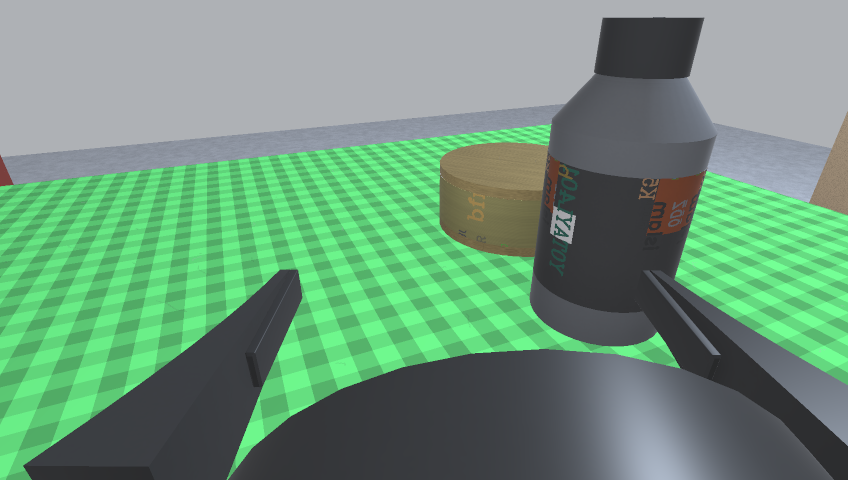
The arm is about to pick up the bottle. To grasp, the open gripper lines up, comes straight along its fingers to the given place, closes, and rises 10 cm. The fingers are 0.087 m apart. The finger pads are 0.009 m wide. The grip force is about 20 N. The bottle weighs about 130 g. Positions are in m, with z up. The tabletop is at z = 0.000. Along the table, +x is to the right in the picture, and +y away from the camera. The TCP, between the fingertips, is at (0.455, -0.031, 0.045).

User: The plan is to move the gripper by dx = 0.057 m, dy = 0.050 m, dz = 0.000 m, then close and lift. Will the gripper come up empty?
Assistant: No.

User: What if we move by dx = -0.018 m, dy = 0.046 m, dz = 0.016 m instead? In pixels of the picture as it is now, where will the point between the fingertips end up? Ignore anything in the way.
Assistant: (403, 169)

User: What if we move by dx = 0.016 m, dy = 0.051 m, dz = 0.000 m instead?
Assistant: (500, 206)

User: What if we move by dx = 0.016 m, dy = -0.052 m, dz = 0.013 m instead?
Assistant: (618, 404)
